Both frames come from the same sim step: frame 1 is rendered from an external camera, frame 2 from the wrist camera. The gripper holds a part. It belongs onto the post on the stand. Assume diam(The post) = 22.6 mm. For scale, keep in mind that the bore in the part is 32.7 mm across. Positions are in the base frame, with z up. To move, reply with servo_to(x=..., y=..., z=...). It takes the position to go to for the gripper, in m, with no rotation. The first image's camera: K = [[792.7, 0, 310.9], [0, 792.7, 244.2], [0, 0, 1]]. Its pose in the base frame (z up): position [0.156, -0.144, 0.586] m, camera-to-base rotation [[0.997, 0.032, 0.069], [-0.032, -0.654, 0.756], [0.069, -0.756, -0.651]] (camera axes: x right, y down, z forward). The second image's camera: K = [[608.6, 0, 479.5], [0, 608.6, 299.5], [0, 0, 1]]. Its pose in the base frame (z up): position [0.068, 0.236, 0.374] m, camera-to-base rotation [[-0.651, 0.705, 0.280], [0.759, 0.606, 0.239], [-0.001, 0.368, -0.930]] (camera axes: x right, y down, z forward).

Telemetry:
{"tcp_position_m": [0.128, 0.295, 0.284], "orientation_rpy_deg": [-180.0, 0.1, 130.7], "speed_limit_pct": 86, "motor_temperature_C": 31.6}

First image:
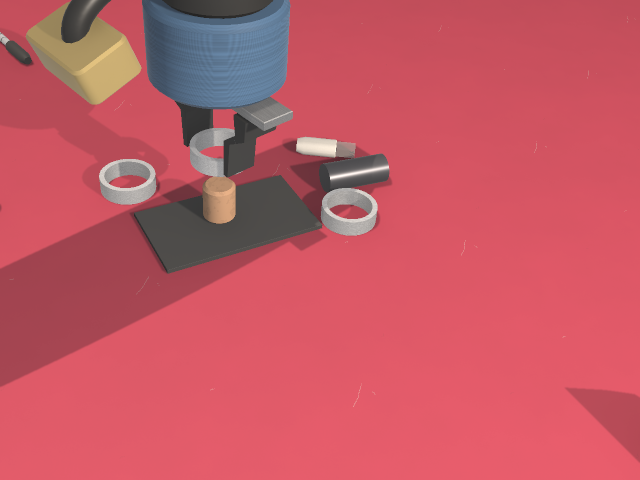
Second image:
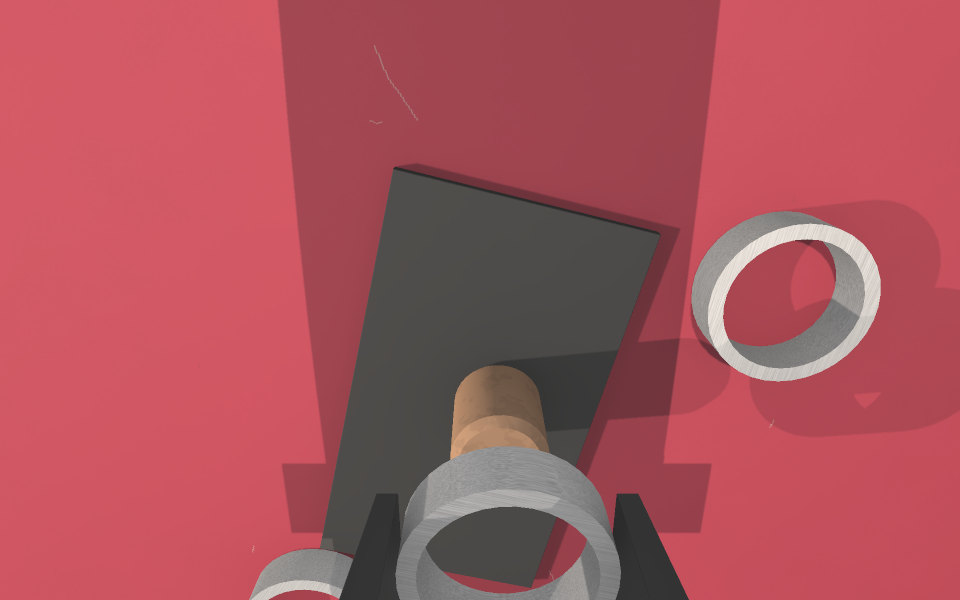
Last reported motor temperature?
31.6 C
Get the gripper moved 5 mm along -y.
servo_to(x=0.128, y=0.290, z=0.284)
